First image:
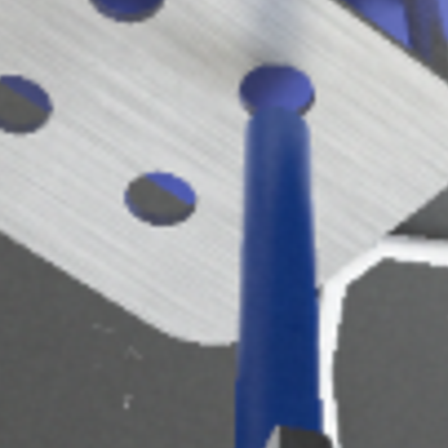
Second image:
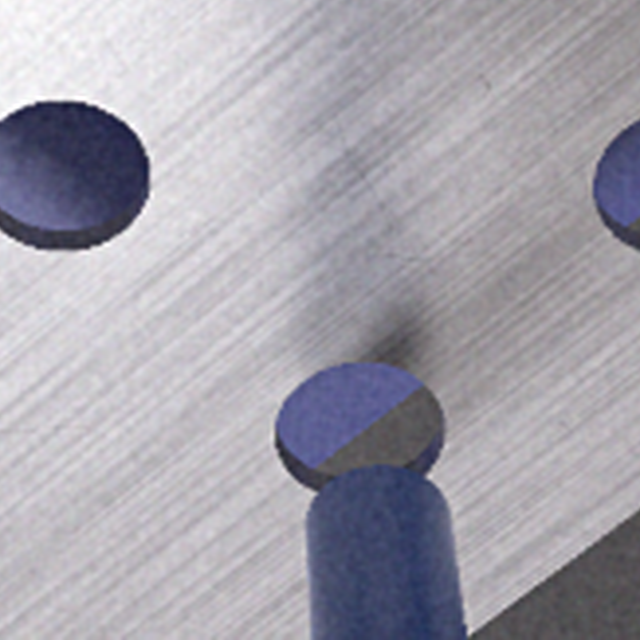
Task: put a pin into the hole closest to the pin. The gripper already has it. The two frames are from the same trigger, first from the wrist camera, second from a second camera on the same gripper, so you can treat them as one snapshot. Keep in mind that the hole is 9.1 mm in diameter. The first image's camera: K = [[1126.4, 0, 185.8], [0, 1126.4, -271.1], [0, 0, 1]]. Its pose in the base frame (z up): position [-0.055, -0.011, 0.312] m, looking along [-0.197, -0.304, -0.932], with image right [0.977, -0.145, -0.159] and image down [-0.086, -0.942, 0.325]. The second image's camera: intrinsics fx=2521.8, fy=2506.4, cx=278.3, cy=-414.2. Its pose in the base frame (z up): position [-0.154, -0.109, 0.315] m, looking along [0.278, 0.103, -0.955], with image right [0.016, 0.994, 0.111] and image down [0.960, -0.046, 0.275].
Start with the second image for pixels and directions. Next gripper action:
It's lined up and straight, so slide it straight in.
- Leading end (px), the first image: (277,132)
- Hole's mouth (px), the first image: (276,94)
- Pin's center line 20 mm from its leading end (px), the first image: (278,285)
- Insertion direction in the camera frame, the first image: [0.07, -0.40, 0.92]
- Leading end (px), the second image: (378,524)
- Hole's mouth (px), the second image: (360,432)
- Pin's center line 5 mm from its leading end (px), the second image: (385,597)
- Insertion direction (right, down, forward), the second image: [-0.03, -0.35, 0.94]
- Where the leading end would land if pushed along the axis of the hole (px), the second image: (370,434)
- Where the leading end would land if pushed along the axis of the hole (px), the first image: (277,90)
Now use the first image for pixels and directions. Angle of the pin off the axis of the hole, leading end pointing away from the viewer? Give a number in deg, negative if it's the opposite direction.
0
